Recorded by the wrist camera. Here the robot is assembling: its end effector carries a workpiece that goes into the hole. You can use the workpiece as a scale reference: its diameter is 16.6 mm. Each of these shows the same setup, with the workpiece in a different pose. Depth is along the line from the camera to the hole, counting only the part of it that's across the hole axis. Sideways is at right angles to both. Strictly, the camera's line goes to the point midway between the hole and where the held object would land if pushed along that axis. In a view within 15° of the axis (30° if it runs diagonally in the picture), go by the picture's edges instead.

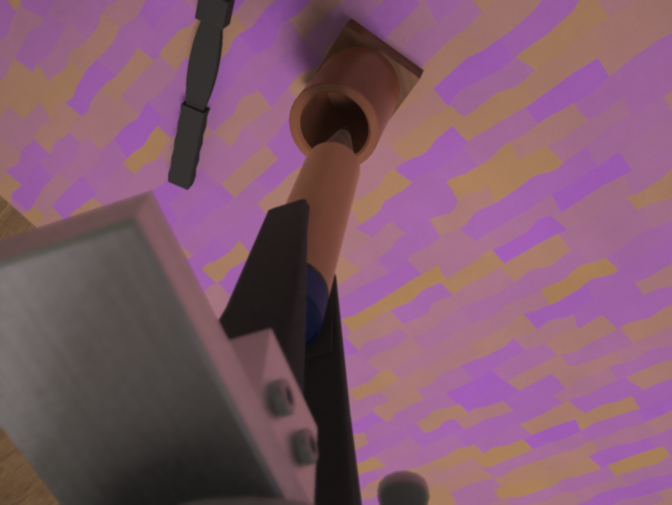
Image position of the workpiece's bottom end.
(346, 127)

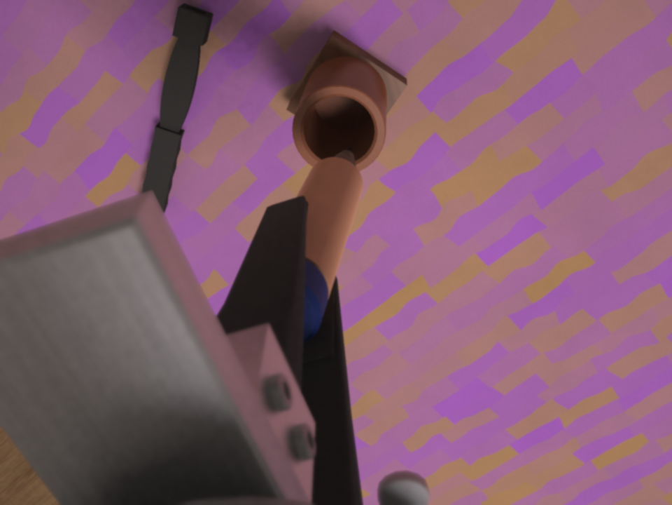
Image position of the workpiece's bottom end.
(349, 149)

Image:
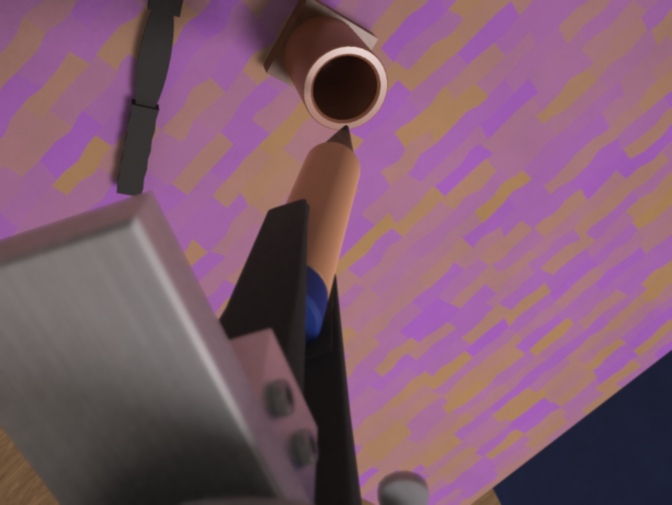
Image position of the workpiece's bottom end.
(346, 127)

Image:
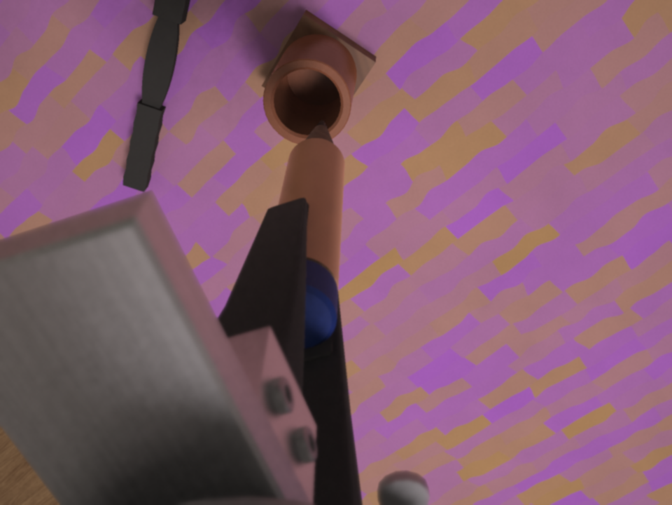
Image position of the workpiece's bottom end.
(322, 122)

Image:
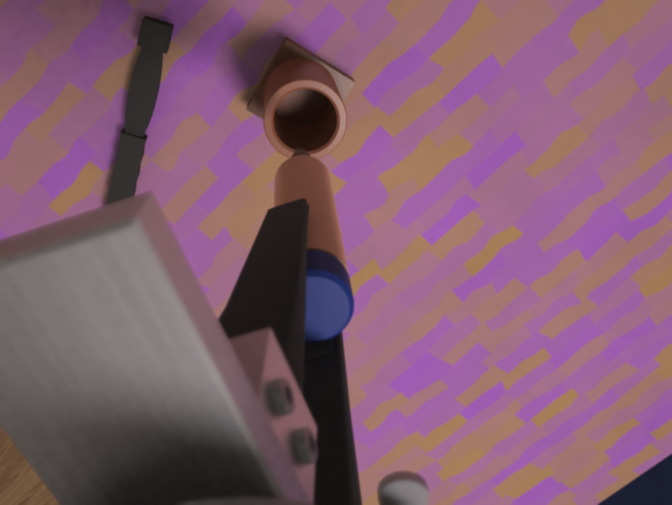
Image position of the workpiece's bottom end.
(299, 148)

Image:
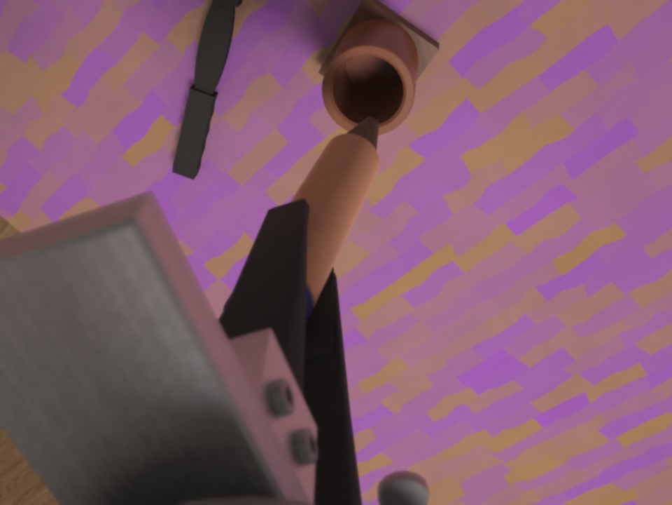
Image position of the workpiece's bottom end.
(377, 113)
